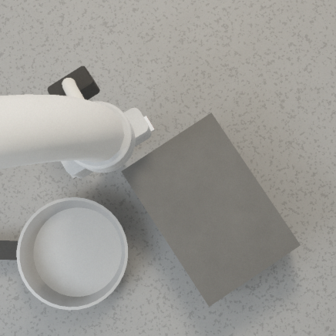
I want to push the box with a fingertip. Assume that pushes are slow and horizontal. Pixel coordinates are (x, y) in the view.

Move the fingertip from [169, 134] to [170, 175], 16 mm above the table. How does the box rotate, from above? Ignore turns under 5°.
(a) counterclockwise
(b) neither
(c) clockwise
a
